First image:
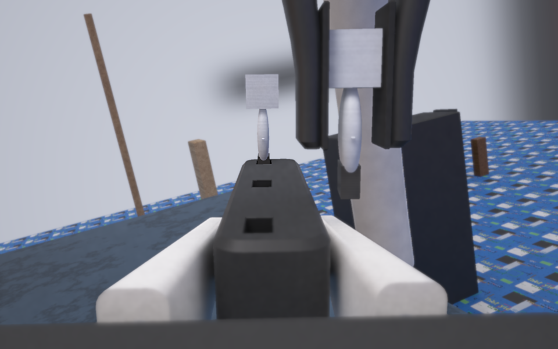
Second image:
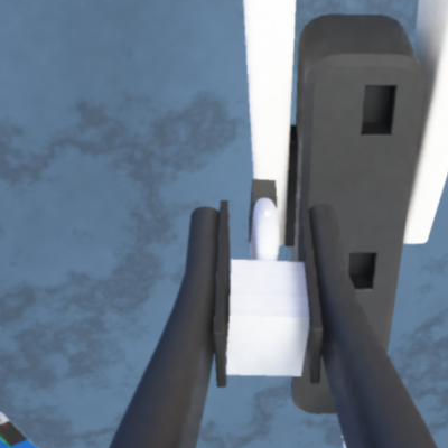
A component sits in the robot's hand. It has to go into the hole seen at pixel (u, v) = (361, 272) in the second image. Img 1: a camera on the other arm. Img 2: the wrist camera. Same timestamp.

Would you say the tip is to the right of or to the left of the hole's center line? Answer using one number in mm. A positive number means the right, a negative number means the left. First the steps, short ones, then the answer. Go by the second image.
Tip at (262, 198), hole at (361, 272)
Gap along the axis ≈ 1.3 mm
Pushed straight in, it lands at (261, 194)
Its miss has a component of 89.1 px to the left
Scale that way ≈ 4.49 px/mm
Offset = 89.1 / 4.49 = 19.8 mm
Final answer: -19.8
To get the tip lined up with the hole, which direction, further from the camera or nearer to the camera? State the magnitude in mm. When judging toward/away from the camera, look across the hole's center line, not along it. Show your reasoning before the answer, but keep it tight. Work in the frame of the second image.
The second image: tip at (262, 198), hole at (361, 272)
The first image: tip at (348, 194), hole at (262, 183)
Let g be the gap along the axis, d the offset away from the second image's camera, and s the offset to the right in the second image
s ≈ -19.8 mm
In the second image it looks -19.0 mm out along the axis: 0.68 g + 0.73 d + 0.06 s = -19.0
In the first image it looks -3.5 mm out along the axis: 0.98 g + 0.21 d - 0.02 s = -3.5
Solving: g = 1.6 mm, d = -25.9 mm
Final answer: Further, 25.9 mm
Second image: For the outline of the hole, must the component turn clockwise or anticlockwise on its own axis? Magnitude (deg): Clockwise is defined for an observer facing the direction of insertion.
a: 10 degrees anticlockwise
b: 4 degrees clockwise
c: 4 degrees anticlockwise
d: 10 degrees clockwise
c
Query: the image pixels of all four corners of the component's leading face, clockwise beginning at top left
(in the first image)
(337, 190), (354, 190), (359, 199), (340, 199)
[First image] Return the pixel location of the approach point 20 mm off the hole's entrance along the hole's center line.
(260, 119)
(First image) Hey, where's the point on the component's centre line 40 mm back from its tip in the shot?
(351, 37)
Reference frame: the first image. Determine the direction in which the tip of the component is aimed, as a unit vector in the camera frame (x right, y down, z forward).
[0.01, 0.98, 0.19]
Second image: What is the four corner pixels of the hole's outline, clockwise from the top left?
(350, 253), (376, 253), (372, 289), (347, 290)
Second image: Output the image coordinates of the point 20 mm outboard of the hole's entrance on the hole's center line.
(374, 337)
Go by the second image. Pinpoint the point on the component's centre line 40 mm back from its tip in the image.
(266, 342)
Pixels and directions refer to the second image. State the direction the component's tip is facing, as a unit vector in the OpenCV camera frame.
[-0.07, -0.54, 0.84]
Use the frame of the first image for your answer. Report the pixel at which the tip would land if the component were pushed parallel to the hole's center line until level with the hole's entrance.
(348, 199)
